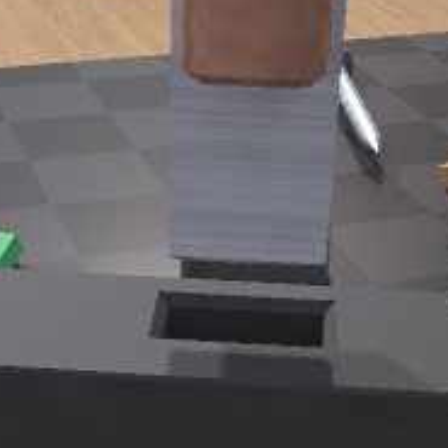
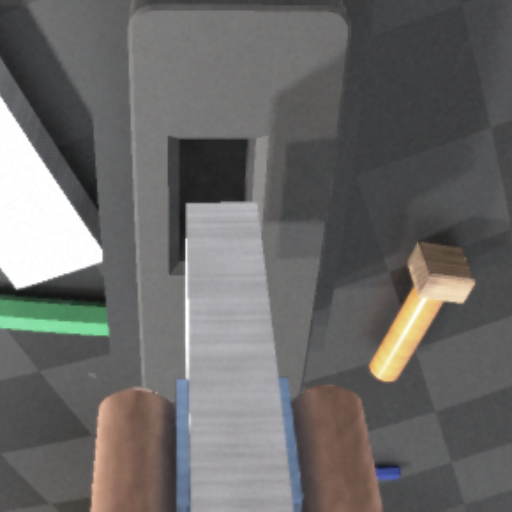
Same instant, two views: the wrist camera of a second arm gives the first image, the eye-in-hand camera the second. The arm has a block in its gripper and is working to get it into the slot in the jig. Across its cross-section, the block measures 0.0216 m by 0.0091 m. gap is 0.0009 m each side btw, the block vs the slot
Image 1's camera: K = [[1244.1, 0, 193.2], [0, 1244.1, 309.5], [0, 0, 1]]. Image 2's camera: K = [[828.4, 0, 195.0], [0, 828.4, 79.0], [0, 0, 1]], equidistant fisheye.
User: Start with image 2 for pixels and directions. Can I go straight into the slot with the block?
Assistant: Yes. It's lined up and straight, so push it straight in.
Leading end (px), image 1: (247, 251)
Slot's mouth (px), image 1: (244, 318)
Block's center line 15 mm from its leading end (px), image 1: (252, 152)
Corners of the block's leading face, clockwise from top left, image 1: (180, 236), (317, 244), (318, 267), (175, 259)
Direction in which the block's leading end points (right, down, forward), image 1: [-0.02, 0.87, 0.49]
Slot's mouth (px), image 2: (216, 210)
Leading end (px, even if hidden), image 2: (218, 259)
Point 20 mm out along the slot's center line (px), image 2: (221, 307)
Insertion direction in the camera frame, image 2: [-0.02, -0.50, 0.87]
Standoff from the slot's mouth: 10.9 mm
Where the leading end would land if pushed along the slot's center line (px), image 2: (216, 210)
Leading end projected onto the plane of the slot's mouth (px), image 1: (244, 318)
